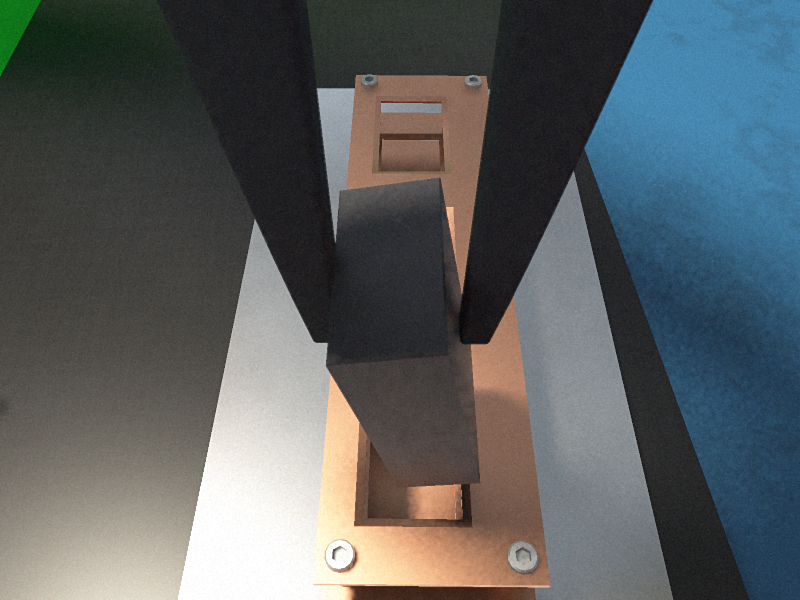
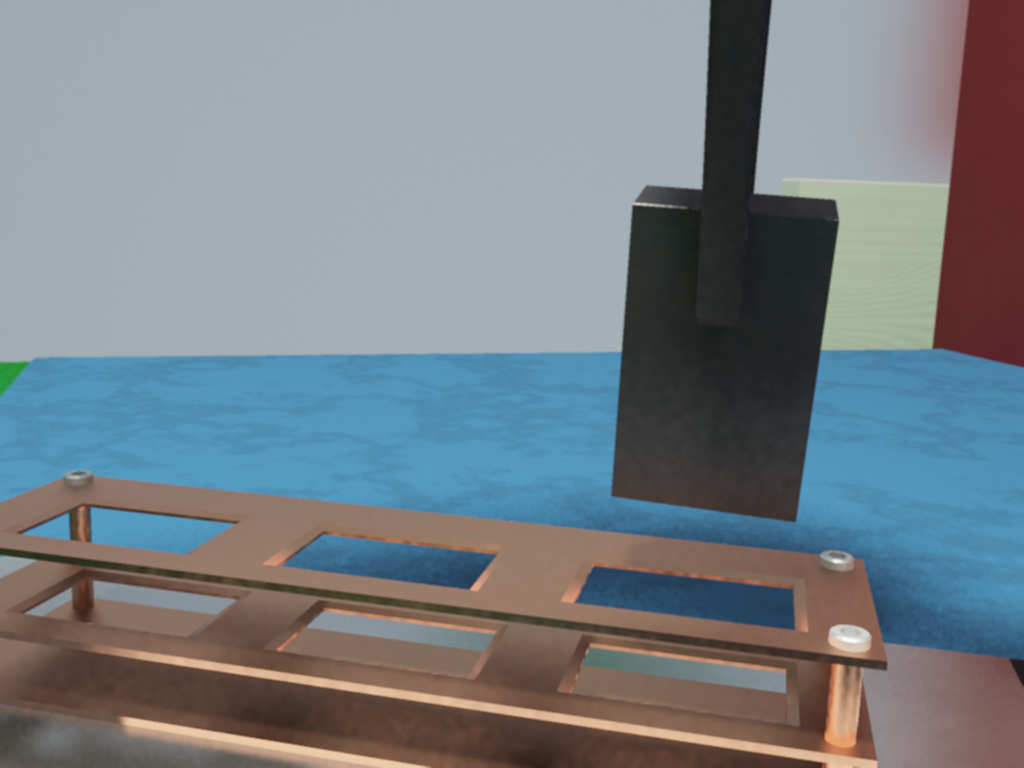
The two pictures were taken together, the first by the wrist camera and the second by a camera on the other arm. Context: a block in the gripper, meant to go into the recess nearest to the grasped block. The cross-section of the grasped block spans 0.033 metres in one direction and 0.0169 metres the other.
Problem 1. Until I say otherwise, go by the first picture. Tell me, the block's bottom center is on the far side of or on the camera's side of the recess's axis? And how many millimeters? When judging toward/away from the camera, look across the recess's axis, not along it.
1 mm to the camera's side
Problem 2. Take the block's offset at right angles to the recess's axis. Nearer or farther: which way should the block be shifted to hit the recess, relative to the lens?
Farther
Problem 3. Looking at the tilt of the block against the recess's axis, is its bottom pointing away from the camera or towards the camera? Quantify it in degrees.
3 degrees away
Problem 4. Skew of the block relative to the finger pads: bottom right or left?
Right
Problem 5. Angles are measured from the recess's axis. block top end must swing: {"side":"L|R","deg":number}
{"side":"R","deg":10}
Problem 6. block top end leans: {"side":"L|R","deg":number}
{"side":"L","deg":10}
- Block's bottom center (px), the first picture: (436, 411)
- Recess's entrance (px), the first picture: (412, 438)
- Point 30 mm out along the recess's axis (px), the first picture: (415, 377)
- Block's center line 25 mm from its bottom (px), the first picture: (418, 356)
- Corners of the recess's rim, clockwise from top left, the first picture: (369, 369), (455, 369), (463, 518), (363, 517)
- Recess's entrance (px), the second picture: (687, 589)
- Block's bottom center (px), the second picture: (705, 489)
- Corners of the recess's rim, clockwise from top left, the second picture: (594, 558), (793, 581), (795, 626), (573, 598)
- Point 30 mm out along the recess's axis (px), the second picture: (698, 432)
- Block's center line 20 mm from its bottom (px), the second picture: (716, 390)
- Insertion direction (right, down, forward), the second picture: [-0.03, 0.98, 0.18]
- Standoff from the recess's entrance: 18 mm
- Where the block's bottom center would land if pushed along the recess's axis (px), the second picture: (698, 581)
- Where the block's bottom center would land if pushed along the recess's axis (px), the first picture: (433, 445)
